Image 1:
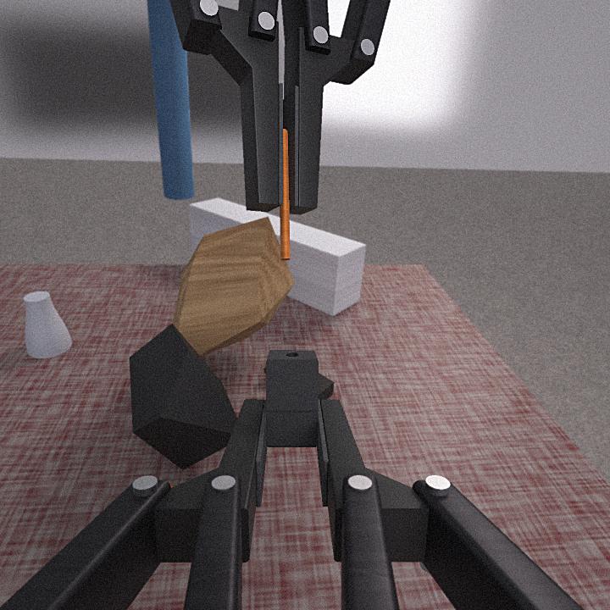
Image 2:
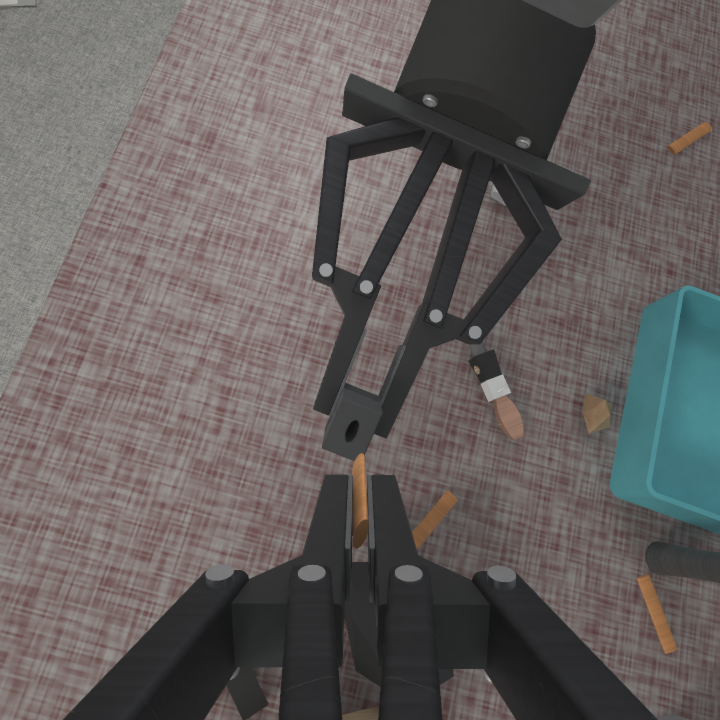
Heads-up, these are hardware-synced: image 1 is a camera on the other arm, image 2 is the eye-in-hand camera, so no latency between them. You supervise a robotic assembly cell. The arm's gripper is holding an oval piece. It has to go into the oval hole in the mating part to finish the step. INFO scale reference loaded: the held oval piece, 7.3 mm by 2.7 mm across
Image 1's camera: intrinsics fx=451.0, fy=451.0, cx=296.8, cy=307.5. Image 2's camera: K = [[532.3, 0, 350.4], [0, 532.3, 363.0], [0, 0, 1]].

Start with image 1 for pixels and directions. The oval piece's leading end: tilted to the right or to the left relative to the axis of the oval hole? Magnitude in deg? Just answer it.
right, 1°
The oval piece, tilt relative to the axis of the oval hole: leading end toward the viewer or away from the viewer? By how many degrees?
toward, 2°
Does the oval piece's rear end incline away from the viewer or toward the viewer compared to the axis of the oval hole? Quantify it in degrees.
away, 2°
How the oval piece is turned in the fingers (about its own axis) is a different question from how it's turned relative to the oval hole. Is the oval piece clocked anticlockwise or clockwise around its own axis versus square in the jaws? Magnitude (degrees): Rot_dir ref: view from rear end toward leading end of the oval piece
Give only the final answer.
clockwise, 19°
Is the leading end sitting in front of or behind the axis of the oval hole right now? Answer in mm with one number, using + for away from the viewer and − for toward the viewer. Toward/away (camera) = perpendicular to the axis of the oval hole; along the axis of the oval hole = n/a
0
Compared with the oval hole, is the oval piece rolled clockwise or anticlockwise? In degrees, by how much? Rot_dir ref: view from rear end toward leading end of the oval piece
anticlockwise, 4°
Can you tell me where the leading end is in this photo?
(285, 259)
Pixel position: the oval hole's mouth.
(292, 354)
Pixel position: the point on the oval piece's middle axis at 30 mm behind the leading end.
(283, 153)
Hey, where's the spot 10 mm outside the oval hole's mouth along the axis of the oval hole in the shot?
(292, 319)
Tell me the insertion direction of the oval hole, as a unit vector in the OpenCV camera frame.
[0.00, 1.00, 0.05]
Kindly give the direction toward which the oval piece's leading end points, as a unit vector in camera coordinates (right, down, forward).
[0.02, 1.00, 0.02]
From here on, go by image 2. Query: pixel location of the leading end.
(358, 465)
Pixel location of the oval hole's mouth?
(351, 431)
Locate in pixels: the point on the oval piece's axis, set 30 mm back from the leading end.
(360, 520)
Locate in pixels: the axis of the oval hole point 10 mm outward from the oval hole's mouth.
(351, 441)
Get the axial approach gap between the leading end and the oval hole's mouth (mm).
27 mm
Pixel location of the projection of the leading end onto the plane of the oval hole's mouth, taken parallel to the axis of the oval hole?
(357, 433)
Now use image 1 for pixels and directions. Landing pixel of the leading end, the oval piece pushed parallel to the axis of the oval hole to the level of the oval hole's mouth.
(285, 354)
